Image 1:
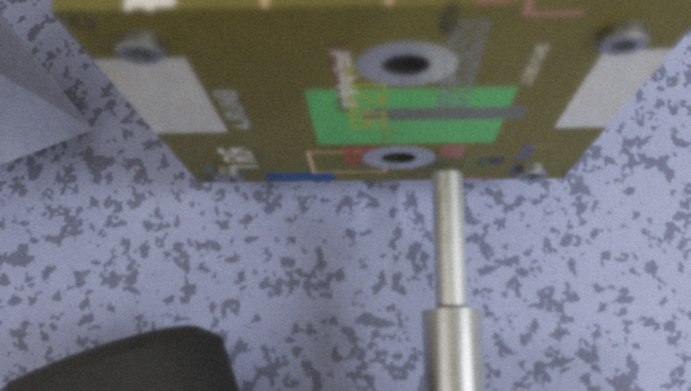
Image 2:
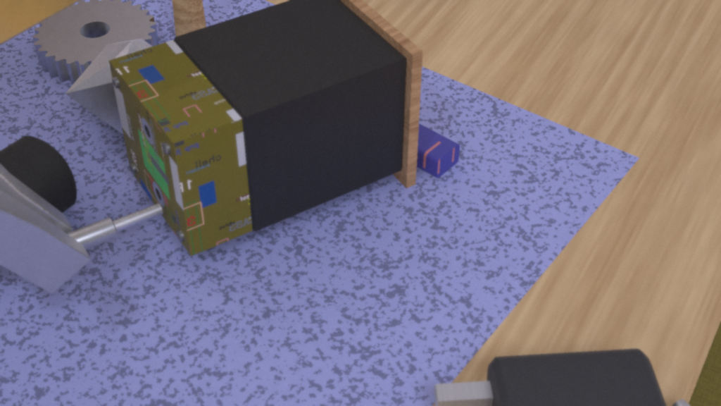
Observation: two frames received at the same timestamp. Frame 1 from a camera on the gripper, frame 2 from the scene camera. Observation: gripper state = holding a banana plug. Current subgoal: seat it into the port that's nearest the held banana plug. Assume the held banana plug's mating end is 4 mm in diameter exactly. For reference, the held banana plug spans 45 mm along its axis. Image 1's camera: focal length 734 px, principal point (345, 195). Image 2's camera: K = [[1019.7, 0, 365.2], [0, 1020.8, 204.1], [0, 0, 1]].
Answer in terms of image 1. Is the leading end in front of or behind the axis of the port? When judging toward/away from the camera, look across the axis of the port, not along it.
behind
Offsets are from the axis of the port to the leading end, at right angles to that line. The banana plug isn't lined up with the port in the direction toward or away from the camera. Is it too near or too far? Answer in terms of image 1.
Too far
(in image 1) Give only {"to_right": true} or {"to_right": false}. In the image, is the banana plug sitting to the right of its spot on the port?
{"to_right": true}
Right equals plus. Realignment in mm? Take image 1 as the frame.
-6 mm
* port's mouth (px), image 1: (398, 157)
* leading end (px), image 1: (447, 170)
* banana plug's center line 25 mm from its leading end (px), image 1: (454, 369)
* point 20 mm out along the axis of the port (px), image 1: (401, 314)
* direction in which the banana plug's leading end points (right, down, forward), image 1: [0.00, -0.97, 0.26]
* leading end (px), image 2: (162, 207)
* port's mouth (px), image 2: (158, 194)
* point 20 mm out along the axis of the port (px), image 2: (103, 215)
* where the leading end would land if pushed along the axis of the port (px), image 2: (166, 206)
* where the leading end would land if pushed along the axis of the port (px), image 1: (446, 159)
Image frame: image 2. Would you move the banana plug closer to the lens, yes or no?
No
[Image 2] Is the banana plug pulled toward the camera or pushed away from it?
pulled
